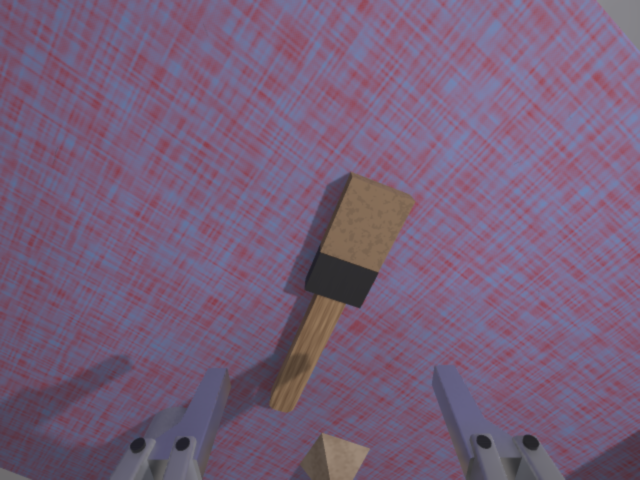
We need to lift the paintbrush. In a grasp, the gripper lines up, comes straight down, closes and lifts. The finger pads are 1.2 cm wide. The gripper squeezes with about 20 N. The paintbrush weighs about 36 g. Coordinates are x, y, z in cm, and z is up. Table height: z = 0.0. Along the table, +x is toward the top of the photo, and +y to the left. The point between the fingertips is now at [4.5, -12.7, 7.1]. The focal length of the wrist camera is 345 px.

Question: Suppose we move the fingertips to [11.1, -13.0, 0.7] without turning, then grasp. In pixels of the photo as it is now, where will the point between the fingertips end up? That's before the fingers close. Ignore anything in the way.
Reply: [337, 187]

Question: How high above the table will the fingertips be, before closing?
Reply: 0.7 cm

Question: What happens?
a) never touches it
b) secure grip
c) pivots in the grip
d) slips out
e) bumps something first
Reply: d

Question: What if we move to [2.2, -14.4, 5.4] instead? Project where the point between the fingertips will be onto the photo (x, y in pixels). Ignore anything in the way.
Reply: [364, 384]

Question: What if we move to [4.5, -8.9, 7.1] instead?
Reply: [244, 375]
